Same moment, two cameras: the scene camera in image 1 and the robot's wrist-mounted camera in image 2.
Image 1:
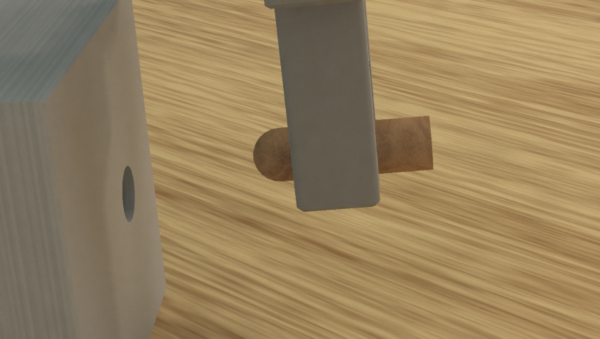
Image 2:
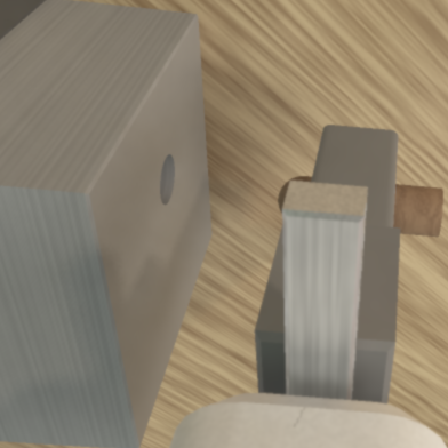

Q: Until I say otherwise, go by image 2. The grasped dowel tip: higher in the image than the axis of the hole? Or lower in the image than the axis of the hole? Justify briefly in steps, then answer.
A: Tip at [278, 198], hole at [167, 179]
Gap along the axis ≈ 28.8 mm
Pushed straight in, it lands at [158, 187]
Its miss has a component of 8.5 px toward the bottom of the picture
Scale that way ≈ 4.06 px/mm
Offset = 8.5 / 4.06 = 2.1 mm
So: lower
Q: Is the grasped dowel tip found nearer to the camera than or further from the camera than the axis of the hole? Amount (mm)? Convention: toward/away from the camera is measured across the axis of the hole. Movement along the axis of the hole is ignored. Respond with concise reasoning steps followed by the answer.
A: Image 2: tip at [278, 198], hole at [167, 179]
Image 1: tip at [253, 156], hole at [128, 193]
Let g be the gap along the axis, d the offset away from image 2's camera, and s the offset downward in image 2
s ≈ 2.1 mm
In image 2 it looks 26.0 mm out along the axis: 0.97 g + 0.26 d = 26.0
In image 1 it looks -7.4 mm across the axis (down is positive): 0.97 d - 0.25 s = -7.4
Solving: g = 28.7 mm, d = -7.1 mm
So: 7.1 mm nearer
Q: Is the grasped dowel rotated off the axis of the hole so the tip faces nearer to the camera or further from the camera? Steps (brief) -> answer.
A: If it were straight, the grasped dowel would be seen about 84° from end-on
It's seen about 81° from end-on
Its rear end leans 84 - 81 = 3° nearer to the camera, so its tip points further from the camera
So: further
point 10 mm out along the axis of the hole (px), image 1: [172, 192]
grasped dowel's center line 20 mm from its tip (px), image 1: [342, 149]
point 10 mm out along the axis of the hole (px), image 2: [207, 183]
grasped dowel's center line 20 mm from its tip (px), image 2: [360, 205]
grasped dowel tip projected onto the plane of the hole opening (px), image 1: [127, 161]
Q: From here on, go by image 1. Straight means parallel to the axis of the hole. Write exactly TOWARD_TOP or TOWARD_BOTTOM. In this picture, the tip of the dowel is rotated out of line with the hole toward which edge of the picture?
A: TOWARD_BOTTOM
